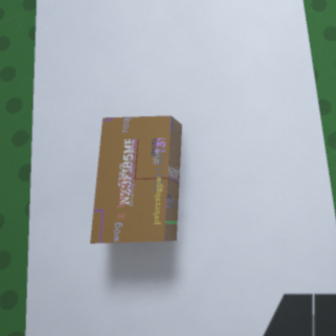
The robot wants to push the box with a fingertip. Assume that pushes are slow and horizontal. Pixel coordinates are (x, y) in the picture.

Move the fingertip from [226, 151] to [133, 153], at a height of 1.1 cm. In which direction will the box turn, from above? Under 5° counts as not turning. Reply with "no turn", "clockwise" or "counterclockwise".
counterclockwise
